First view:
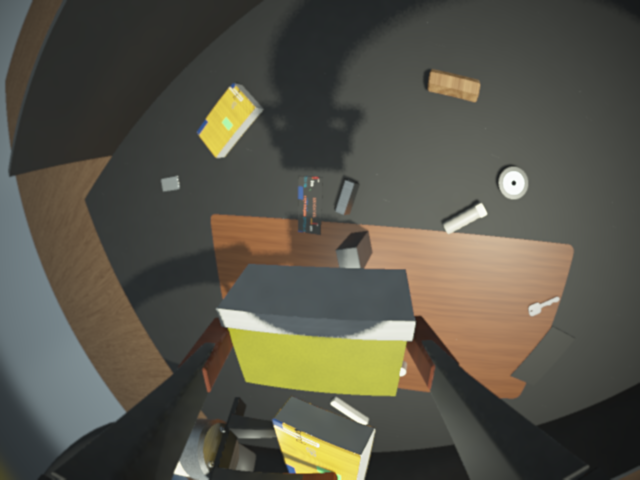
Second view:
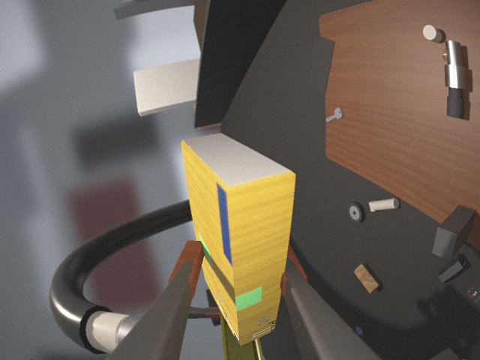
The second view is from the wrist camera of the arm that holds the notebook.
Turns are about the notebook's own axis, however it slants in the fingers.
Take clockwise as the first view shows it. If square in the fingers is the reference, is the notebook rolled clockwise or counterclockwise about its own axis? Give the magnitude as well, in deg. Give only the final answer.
24° clockwise
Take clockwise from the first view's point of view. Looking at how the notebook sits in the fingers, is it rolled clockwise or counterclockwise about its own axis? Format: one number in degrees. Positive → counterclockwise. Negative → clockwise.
-24
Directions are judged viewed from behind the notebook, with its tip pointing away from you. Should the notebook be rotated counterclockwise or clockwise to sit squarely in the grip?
Clockwise
